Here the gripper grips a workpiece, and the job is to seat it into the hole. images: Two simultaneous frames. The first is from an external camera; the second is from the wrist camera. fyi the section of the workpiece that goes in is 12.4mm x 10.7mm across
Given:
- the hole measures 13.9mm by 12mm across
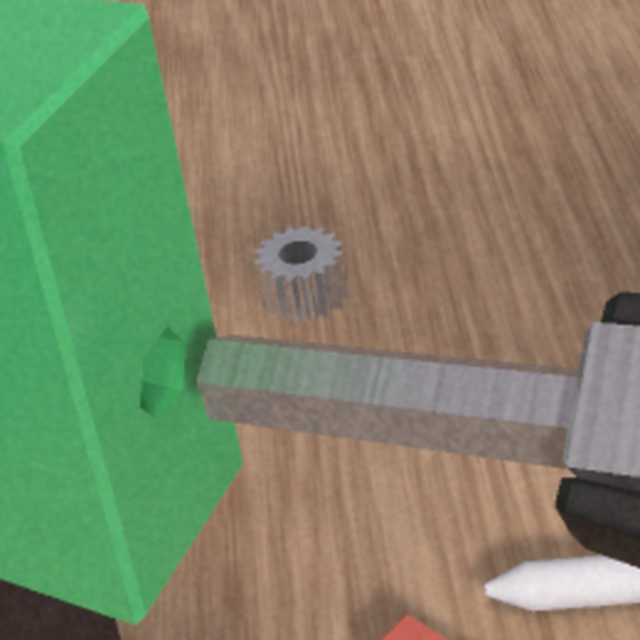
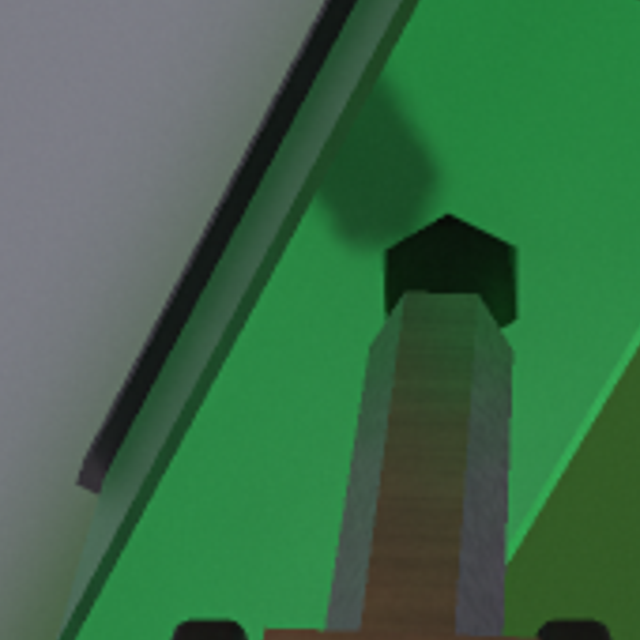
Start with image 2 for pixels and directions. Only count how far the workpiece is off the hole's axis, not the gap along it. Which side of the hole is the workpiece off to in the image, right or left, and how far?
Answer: Left, 1.1 mm

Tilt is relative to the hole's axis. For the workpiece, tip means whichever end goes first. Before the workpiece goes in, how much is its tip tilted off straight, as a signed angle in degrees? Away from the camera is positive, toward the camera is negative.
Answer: -7°

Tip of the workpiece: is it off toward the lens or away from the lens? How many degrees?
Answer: Toward the lens, 7°

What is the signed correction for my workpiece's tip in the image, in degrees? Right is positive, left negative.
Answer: -4°

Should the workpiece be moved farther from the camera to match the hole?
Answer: No
